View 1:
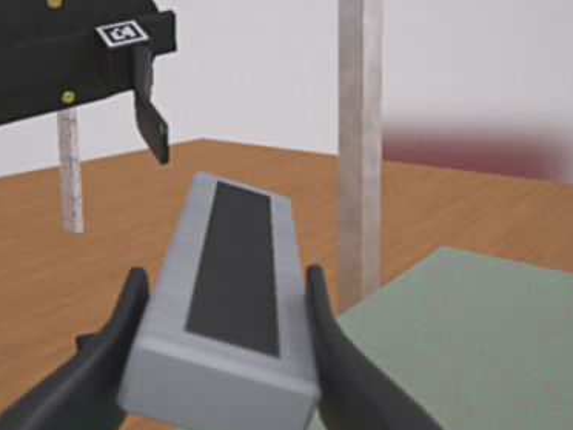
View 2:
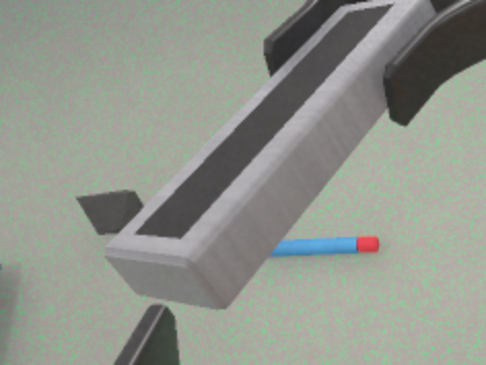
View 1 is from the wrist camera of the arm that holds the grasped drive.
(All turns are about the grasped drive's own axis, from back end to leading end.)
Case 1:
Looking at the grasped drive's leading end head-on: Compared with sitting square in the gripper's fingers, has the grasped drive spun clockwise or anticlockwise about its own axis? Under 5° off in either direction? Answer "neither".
Anticlockwise
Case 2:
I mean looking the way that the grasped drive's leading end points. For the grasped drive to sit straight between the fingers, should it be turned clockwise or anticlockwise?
Anticlockwise
